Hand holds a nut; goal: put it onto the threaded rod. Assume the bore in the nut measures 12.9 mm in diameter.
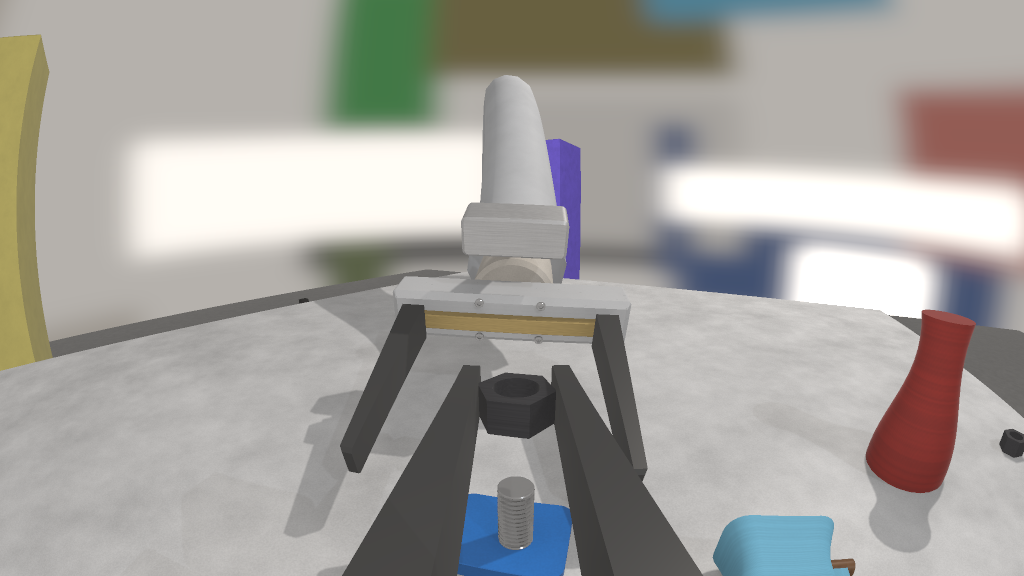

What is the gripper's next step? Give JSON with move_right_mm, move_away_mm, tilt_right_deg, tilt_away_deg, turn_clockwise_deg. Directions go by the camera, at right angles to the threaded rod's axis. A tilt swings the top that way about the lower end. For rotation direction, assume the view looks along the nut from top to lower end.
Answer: {"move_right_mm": 0.0, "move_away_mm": 0.0, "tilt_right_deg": 0, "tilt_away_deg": 0, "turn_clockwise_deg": 0}
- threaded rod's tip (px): [515, 486]
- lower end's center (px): [516, 419]
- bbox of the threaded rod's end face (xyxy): [497, 475, 534, 498]
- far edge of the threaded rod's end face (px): [515, 475]
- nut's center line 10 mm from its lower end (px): [516, 388]
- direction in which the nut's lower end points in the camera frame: [0.00, 0.98, 0.17]
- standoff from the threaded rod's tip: 24.6 mm
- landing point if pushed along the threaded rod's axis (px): [515, 486]
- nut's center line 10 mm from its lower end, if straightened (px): [516, 388]
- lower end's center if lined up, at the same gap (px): [516, 419]
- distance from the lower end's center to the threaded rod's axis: 0.0 mm
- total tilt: 0°
